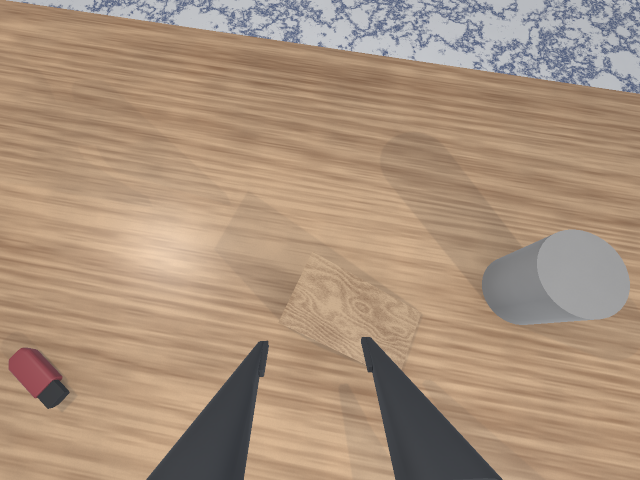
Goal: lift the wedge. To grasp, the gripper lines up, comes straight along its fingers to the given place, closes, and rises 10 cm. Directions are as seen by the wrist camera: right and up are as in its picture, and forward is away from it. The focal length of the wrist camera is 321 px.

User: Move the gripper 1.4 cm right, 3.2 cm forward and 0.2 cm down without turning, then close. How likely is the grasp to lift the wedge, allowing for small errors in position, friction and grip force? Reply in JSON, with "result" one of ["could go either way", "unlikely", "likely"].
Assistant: {"result": "unlikely"}

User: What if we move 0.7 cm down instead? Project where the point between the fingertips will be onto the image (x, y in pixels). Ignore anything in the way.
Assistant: [315, 355]

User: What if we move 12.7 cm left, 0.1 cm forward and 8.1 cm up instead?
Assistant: [81, 191]

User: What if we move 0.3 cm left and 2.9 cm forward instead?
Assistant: [311, 326]

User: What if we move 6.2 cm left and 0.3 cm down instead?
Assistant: [201, 347]

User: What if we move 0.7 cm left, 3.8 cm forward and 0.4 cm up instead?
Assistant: [305, 316]

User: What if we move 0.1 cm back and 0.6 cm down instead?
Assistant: [315, 352]

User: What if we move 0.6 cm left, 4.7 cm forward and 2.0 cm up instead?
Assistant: [307, 290]
